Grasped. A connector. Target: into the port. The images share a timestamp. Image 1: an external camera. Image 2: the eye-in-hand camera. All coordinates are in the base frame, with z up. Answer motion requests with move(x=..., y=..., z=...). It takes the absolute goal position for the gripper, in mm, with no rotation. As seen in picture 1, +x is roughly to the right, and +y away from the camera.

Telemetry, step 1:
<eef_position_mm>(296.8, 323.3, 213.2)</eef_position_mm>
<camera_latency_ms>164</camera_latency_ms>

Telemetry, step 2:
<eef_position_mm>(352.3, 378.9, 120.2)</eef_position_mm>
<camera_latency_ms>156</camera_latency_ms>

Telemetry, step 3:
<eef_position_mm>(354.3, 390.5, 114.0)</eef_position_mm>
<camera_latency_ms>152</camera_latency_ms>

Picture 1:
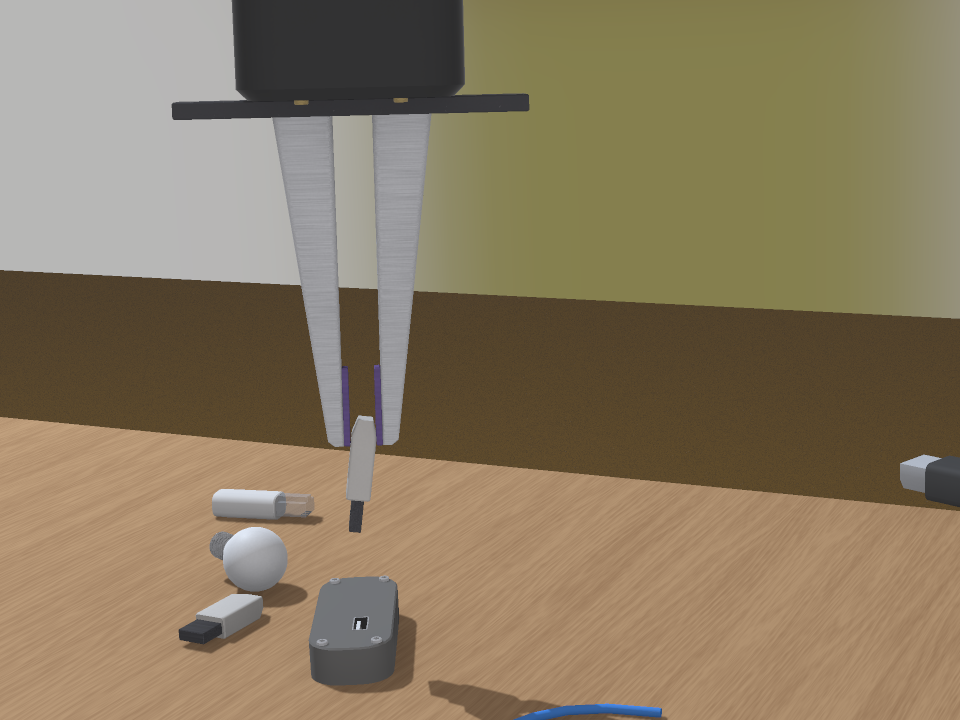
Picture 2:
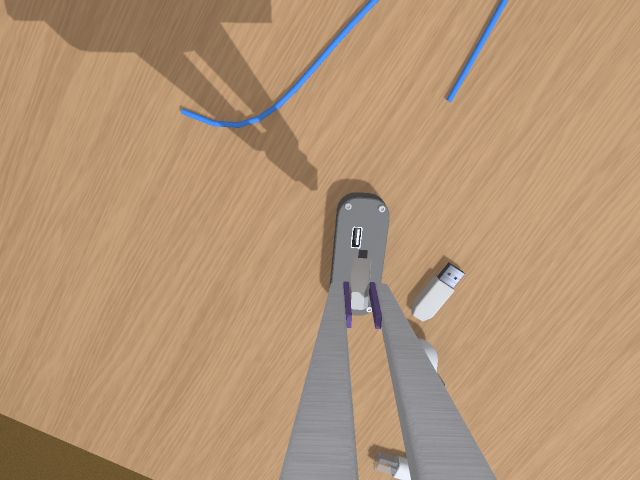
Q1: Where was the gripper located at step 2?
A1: (352.3, 378.9, 120.2)

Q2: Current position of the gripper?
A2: (354.3, 390.5, 114.0)

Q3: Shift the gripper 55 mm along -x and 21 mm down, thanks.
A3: move(x=299.3, y=390.5, z=93.0)
